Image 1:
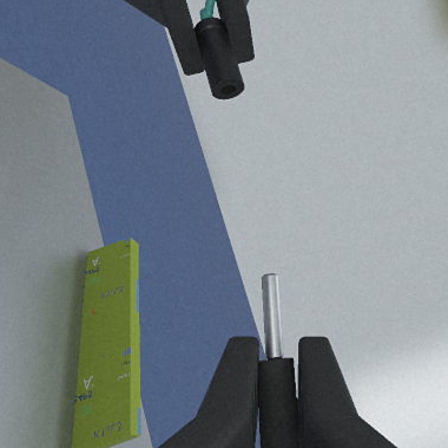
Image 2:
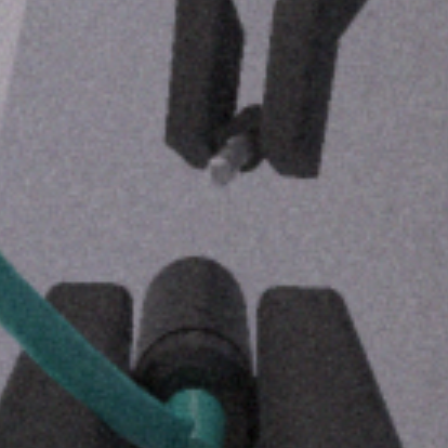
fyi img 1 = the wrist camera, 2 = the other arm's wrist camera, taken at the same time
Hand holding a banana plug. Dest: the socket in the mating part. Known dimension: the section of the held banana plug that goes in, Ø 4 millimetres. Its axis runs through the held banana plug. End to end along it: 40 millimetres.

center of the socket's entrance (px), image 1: (228, 89)
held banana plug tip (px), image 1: (269, 274)
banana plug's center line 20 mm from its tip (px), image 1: (275, 370)
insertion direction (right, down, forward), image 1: [-0.31, -0.89, 0.34]
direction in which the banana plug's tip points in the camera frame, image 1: [-0.09, -0.91, 0.41]
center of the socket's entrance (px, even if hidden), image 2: (194, 312)
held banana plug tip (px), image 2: (218, 173)
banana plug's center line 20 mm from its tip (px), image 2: (243, 143)
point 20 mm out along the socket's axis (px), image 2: (194, 252)
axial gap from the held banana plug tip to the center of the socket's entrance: 5.3 cm
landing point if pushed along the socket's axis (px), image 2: (229, 290)
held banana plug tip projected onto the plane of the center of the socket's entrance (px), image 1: (216, 88)
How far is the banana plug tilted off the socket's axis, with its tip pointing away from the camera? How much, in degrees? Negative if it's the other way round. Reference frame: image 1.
2.6
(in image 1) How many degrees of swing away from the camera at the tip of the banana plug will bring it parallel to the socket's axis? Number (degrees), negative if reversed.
-2.6
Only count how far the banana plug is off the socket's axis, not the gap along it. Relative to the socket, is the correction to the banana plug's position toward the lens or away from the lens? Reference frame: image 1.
Away from the lens
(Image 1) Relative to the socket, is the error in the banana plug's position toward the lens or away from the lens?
Toward the lens
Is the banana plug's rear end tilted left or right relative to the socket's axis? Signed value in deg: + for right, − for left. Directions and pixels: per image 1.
-12.7
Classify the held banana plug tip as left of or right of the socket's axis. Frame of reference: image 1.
left
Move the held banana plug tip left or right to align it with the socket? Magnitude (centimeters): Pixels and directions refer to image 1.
0.3 cm right
